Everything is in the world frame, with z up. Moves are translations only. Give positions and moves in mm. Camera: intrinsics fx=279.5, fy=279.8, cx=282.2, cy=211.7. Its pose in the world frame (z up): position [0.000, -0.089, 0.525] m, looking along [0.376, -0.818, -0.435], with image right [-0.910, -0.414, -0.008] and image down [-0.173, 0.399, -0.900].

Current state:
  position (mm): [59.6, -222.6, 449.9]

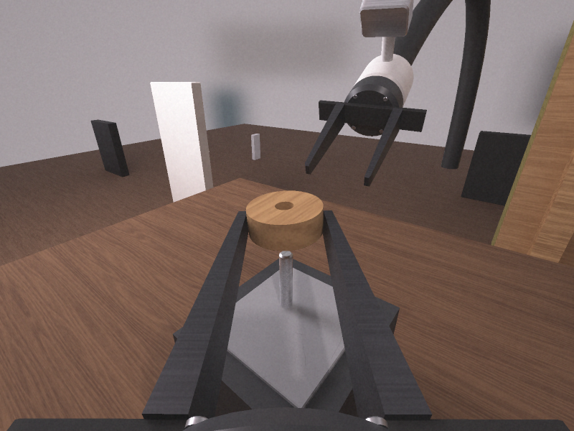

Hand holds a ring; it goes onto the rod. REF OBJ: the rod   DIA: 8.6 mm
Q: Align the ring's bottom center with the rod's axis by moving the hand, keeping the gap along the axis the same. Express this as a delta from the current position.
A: [0.8, -1.7, 0.0]
